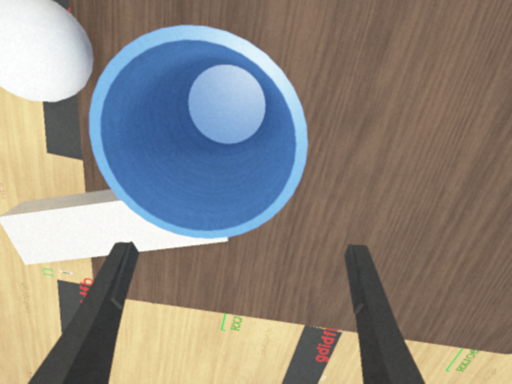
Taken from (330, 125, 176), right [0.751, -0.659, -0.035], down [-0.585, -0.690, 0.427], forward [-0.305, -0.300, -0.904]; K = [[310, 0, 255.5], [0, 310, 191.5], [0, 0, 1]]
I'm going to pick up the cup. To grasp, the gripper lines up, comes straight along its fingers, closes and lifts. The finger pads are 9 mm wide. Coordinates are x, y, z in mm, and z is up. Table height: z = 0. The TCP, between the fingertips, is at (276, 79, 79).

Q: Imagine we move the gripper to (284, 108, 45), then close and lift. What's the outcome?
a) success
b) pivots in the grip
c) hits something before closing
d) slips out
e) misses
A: a

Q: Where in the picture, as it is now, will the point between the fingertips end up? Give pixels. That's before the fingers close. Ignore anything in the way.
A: (215, 152)
